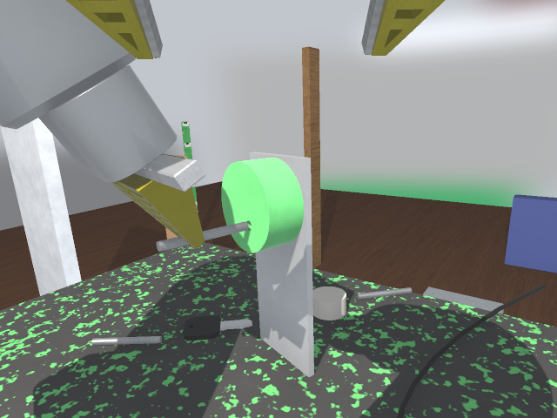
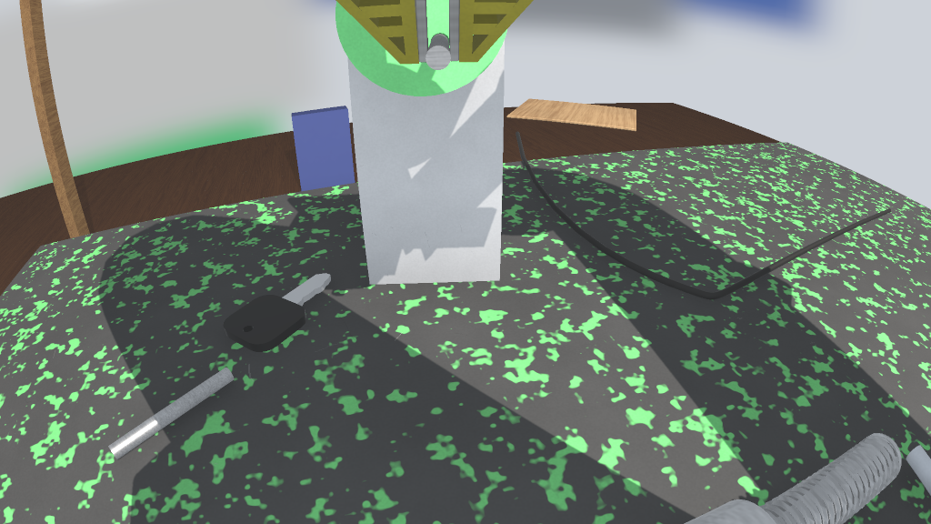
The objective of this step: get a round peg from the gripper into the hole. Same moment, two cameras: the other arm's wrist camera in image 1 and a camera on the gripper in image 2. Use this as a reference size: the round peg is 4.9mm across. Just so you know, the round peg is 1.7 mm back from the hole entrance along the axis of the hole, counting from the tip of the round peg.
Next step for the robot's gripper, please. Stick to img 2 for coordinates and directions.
It's lined up and straight, so guide it straight in.
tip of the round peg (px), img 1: (246, 225)
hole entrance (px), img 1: (248, 225)
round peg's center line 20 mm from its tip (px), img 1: (212, 233)
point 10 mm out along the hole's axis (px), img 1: (232, 229)
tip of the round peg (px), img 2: (439, 41)
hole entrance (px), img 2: (440, 42)
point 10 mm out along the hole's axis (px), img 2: (440, 44)
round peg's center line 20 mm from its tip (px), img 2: (439, 47)
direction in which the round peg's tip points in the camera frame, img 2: [-0.04, -0.50, 0.87]
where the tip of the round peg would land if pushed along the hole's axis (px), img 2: (439, 41)
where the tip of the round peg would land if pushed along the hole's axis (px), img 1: (248, 225)
